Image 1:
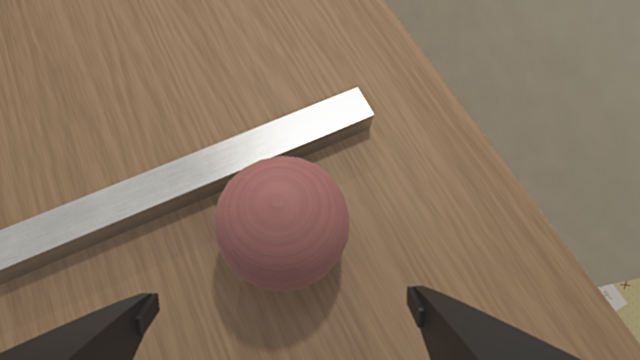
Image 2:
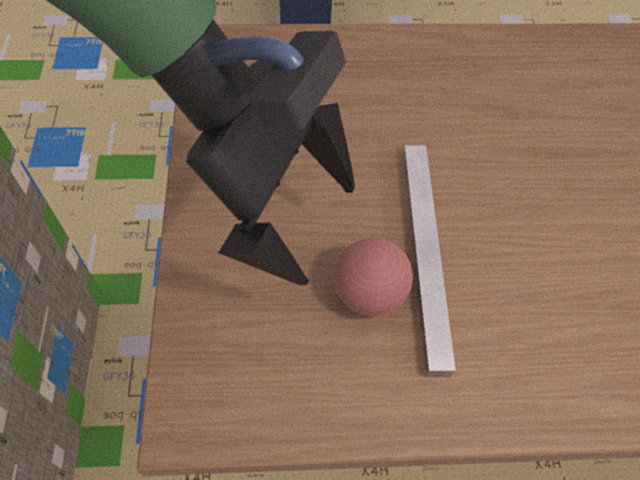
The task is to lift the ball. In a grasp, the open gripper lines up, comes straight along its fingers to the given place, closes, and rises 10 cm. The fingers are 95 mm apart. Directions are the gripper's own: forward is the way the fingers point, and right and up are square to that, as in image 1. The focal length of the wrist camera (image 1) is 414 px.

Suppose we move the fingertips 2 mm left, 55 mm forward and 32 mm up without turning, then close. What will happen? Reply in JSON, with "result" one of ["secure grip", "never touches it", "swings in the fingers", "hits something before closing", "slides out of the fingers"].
{"result": "slides out of the fingers"}

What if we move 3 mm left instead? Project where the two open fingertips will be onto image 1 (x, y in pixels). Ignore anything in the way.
[151, 301] and [398, 295]

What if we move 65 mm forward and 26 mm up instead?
[197, 191] and [378, 188]

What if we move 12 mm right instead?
[191, 300] and [437, 293]

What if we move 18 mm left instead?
[110, 301] and [359, 295]

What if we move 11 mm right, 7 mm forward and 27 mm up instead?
[186, 226] and [431, 221]

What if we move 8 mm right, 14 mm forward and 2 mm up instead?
[190, 279] and [418, 274]
